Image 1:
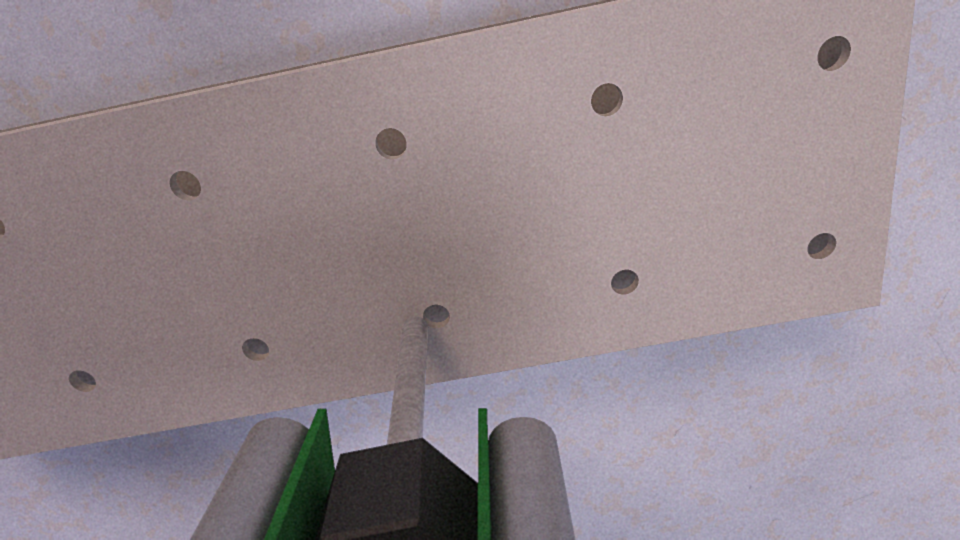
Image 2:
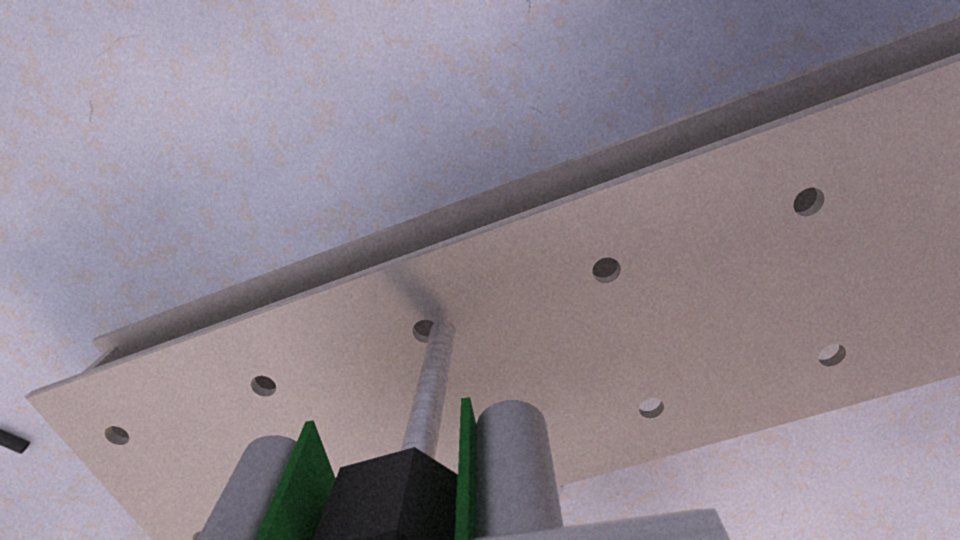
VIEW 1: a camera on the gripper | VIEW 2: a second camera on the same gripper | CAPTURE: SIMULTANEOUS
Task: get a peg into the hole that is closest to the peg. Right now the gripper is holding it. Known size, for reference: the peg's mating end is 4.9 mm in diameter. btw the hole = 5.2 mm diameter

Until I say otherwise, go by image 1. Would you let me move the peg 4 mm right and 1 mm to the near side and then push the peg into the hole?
No. Swing the peg's rear end 2.3° left, pivoting on its tip. Then make that move, and guide it straight in.
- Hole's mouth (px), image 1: (436, 316)
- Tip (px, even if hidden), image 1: (415, 325)
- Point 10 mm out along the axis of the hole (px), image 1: (433, 344)
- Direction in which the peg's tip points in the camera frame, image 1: [-0.06, -0.41, 0.91]
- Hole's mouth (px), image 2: (425, 331)
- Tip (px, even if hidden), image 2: (443, 329)
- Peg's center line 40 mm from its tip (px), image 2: (409, 495)
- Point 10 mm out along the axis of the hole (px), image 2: (420, 360)
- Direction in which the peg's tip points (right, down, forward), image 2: [0.05, -0.42, 0.90]
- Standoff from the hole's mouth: 2 mm
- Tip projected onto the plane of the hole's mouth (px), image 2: (444, 324)
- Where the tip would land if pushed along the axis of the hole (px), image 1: (416, 320)
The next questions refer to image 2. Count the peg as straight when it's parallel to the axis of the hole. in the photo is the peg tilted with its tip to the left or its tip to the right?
right
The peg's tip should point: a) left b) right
a
